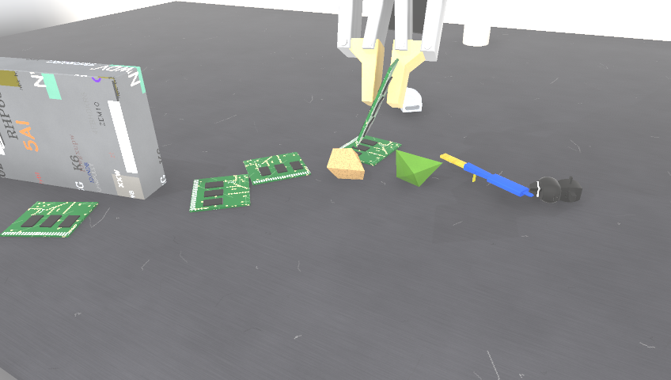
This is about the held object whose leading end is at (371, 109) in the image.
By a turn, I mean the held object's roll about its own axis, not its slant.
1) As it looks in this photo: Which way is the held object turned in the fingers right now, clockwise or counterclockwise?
clockwise
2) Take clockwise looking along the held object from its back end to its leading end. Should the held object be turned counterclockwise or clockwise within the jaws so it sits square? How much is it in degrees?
clockwise, 21.9°
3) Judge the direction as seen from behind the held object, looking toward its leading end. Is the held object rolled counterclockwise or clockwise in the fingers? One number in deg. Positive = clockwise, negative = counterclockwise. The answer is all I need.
-21.9
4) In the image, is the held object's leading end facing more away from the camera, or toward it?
toward
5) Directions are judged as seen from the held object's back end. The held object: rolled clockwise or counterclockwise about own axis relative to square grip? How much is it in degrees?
counterclockwise, 21.9°
